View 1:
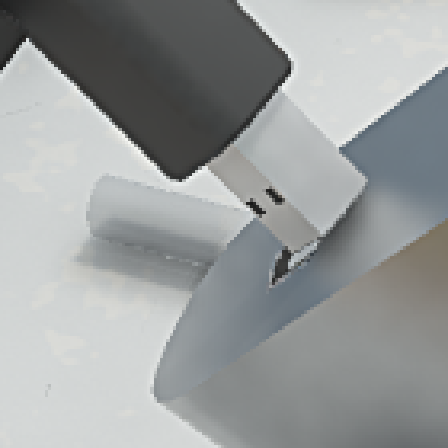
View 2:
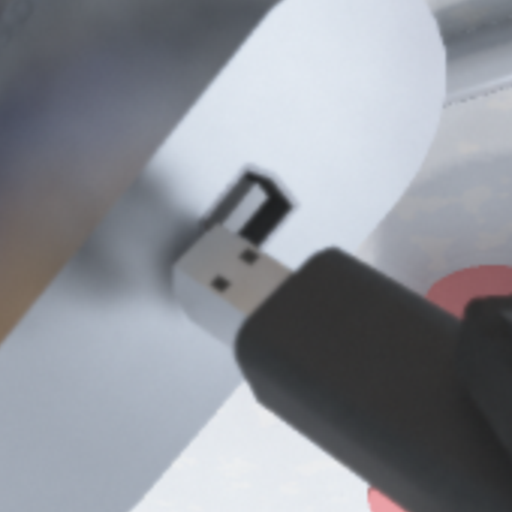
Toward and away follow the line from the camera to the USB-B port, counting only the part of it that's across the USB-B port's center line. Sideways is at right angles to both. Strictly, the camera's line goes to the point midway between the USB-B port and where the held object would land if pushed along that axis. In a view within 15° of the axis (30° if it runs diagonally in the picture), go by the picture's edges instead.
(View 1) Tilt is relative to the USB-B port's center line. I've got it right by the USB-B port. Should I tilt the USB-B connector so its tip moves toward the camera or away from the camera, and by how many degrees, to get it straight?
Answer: Tip away from the camera, 5°

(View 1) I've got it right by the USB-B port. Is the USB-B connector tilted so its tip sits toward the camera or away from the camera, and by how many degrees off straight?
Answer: Tip toward the camera, 5°

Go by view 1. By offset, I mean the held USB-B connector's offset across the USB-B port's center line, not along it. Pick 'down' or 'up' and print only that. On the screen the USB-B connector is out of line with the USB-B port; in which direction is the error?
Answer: up

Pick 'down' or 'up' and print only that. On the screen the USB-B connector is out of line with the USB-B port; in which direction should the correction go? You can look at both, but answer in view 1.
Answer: down

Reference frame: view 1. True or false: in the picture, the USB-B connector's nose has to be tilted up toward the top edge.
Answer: True

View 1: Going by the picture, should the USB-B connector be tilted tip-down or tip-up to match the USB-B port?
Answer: tip-up

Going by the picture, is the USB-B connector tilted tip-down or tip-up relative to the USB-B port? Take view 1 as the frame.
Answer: tip-down

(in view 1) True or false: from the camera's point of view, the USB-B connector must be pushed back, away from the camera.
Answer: True
